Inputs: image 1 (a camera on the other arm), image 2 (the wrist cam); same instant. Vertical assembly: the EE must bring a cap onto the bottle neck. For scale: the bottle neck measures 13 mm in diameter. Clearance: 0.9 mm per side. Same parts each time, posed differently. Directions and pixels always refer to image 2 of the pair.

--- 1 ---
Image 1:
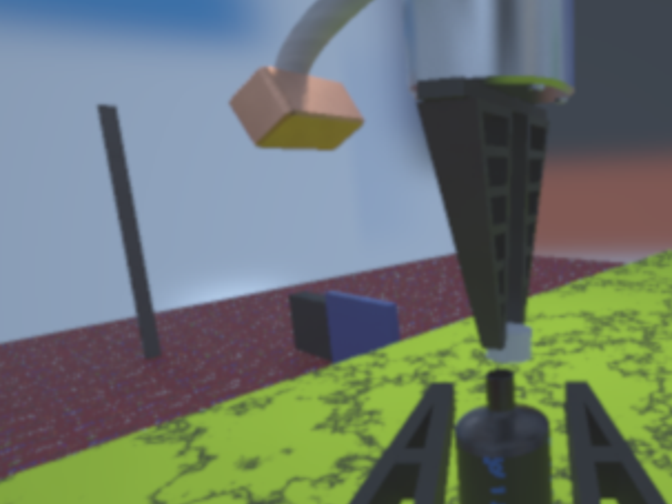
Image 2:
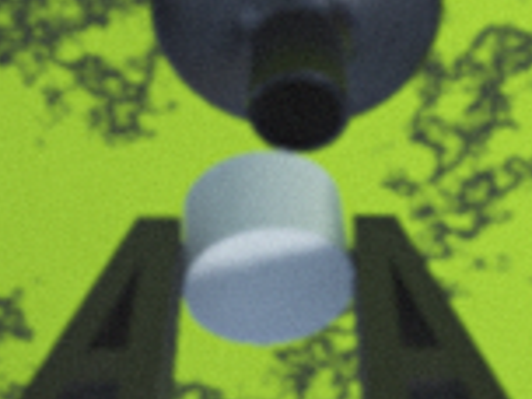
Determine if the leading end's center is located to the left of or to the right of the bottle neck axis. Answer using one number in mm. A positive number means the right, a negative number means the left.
-5
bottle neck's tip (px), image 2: [299, 115]

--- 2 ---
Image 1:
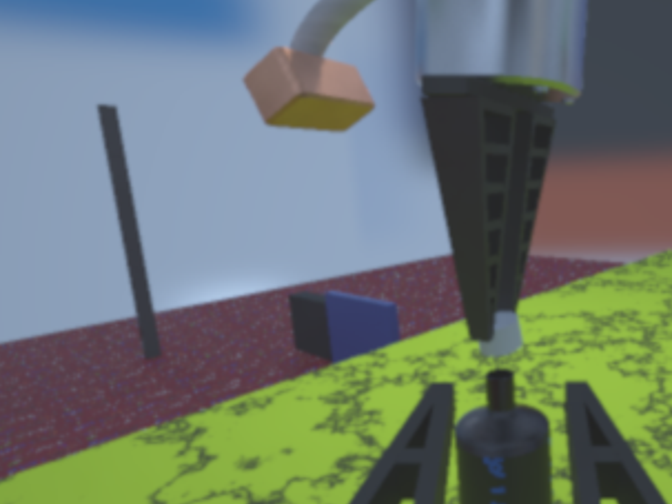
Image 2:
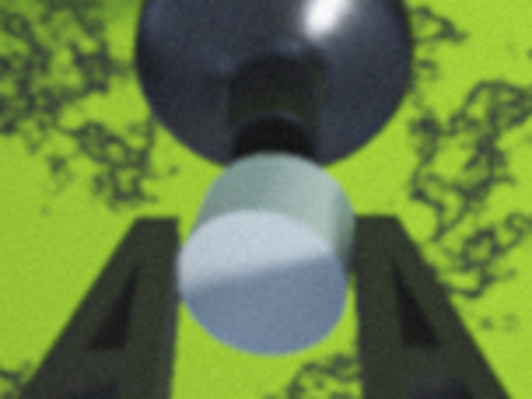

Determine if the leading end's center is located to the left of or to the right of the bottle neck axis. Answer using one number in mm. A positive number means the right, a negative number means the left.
1
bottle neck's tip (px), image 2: [272, 154]
